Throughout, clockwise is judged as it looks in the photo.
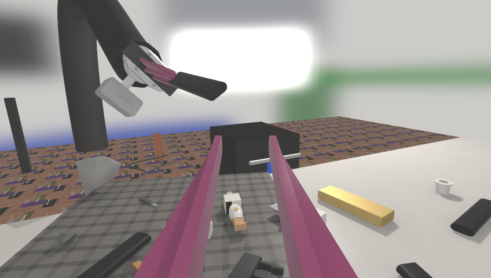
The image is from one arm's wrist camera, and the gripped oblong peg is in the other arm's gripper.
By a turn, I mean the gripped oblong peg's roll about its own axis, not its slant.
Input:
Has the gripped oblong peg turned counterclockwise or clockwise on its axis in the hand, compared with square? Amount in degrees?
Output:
Clockwise, 10.9 degrees
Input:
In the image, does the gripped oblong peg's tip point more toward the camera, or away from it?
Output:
Toward
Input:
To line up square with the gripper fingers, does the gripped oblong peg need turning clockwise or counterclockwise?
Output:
Counterclockwise
